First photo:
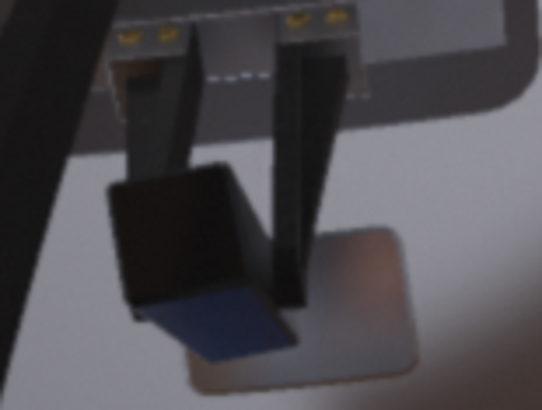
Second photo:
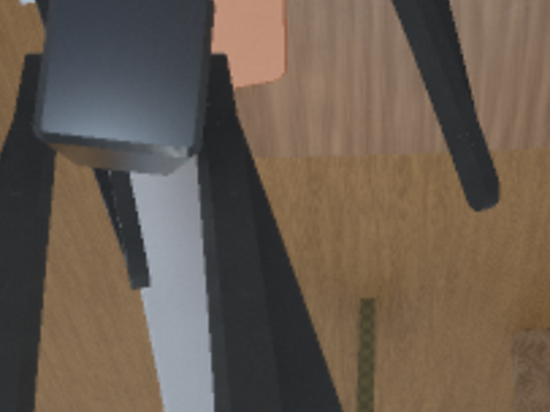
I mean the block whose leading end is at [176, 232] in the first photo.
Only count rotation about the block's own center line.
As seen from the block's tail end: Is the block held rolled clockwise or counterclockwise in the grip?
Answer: clockwise
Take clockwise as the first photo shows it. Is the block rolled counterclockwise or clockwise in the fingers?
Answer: counterclockwise
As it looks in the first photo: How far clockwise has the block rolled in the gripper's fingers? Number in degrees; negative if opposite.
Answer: -6
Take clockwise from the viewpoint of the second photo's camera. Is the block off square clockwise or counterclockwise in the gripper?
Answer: clockwise
